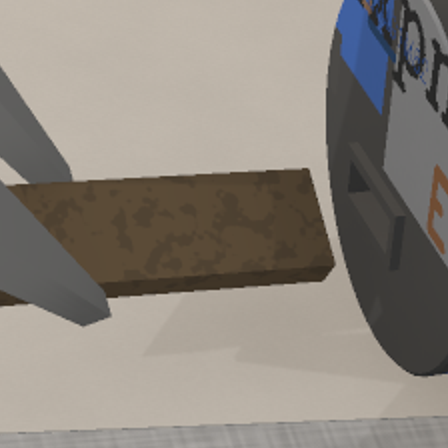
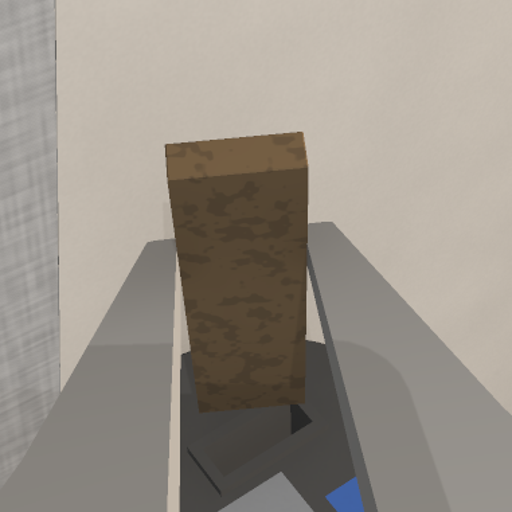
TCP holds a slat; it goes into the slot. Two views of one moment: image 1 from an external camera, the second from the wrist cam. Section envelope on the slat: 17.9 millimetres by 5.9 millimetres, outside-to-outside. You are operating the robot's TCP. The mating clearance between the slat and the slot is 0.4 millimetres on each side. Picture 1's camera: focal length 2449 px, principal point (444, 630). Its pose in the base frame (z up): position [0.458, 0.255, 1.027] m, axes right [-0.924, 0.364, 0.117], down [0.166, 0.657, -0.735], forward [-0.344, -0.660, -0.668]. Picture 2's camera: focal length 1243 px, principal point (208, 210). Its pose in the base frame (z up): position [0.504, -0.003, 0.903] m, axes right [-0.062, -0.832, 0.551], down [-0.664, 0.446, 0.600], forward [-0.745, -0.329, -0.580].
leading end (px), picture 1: (317, 224)
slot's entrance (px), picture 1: (368, 206)
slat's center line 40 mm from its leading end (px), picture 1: (87, 240)
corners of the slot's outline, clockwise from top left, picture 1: (351, 159), (390, 220), (385, 254), (347, 193)
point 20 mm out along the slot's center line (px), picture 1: (253, 219)
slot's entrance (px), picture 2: (257, 435)
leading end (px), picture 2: (250, 393)
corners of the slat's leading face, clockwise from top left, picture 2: (196, 382), (300, 373), (304, 404), (199, 413)
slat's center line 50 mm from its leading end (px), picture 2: (240, 224)
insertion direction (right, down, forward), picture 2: [0.06, 0.66, 0.75]
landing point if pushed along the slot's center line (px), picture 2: (252, 419)
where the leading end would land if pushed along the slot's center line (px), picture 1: (364, 219)
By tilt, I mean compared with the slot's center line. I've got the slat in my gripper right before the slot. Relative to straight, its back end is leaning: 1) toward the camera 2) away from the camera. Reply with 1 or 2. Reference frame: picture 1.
1
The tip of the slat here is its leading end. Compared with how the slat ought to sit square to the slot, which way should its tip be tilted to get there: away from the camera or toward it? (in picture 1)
Toward it
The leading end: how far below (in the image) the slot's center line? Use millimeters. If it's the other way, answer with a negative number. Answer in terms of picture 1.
2.0
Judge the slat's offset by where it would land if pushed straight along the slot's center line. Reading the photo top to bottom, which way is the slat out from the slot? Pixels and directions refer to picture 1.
Toward the bottom
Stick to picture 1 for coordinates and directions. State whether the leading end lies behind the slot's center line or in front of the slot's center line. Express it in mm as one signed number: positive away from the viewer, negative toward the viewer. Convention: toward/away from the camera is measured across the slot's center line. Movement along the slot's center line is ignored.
2.6
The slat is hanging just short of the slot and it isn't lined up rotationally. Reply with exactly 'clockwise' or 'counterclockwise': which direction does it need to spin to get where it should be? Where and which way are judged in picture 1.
counterclockwise
